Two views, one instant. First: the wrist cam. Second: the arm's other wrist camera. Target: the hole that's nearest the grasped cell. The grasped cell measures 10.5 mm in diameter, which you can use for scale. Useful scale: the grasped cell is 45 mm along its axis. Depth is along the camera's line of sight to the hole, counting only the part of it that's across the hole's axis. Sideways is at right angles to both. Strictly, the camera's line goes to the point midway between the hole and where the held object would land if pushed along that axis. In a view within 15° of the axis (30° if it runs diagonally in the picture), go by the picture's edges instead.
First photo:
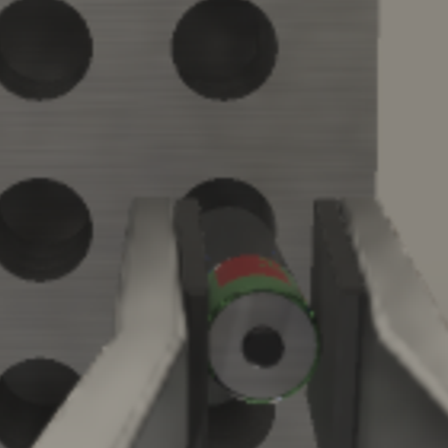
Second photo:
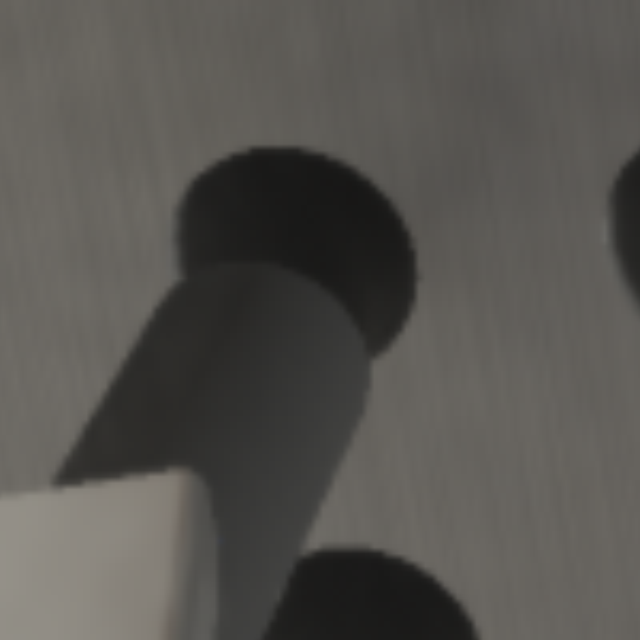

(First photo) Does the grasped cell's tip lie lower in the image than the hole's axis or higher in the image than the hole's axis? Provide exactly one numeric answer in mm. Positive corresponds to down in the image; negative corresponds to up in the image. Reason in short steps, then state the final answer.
Leading end at (227, 253), hole at (223, 230)
Gap along the axis ≈ 9.9 mm
Pushed straight in, it lands at (221, 237)
Its miss has a component of 7.2 px down in the image
Scale that way ≈ 8.48 px/mm
Offset = 7.2 / 8.48 = 0.8 mm
Answer: 0.8

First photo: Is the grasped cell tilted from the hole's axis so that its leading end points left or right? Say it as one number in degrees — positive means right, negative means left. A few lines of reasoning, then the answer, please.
Leading end at (227, 253)
30 mm back along its center line: (249, 311)
If it were straight, that would be at (249, 311)
The difference has a component of 0.1 px left
At about 10.56 px/mm, that's 0.1 / 10.56 = 0.0 mm
Its tail end leans asin(0.0 / 30) = 0° that way
Answer: 0
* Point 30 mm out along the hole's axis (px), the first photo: (243, 281)
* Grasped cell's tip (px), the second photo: (258, 362)
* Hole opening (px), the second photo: (290, 264)
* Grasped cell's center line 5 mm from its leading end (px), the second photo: (231, 414)
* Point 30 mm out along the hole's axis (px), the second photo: (118, 586)
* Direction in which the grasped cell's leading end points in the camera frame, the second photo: [0.22, -0.34, 0.91]
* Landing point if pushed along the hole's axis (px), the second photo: (308, 267)

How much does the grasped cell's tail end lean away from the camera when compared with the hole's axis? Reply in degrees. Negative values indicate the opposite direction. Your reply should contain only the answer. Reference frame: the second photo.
0
